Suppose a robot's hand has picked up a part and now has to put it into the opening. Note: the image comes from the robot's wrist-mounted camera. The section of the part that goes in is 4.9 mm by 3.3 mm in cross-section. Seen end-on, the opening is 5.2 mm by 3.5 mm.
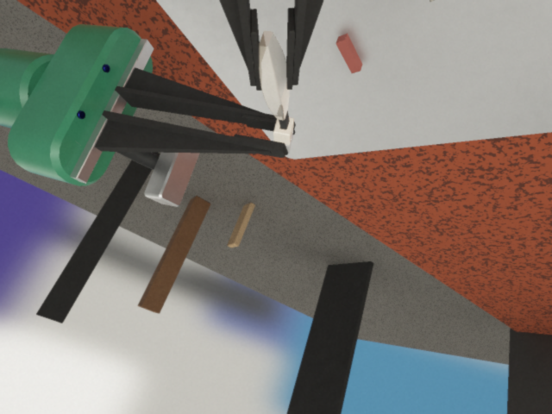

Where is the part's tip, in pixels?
[285, 124]
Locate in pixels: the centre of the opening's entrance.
[283, 124]
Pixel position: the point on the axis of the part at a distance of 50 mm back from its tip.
[267, 45]
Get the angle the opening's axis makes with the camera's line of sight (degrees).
30°
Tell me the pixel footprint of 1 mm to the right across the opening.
2.0
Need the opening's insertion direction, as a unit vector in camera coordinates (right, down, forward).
[0.01, 0.29, 0.96]
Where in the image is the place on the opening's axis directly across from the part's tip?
[284, 118]
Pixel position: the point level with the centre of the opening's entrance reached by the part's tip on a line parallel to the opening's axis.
[285, 130]
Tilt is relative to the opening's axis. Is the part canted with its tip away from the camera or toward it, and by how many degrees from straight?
Tip toward the camera, 2°
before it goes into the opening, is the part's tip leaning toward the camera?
yes
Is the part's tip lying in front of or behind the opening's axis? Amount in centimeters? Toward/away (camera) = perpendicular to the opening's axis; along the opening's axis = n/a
In front, 0.3 cm
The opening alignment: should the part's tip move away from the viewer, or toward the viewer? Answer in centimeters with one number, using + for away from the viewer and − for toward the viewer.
0.3
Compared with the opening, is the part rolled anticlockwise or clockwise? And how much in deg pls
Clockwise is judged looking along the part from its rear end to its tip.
Clockwise, 2°
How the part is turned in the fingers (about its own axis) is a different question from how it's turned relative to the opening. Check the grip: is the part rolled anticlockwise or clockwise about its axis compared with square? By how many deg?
Clockwise, 17°
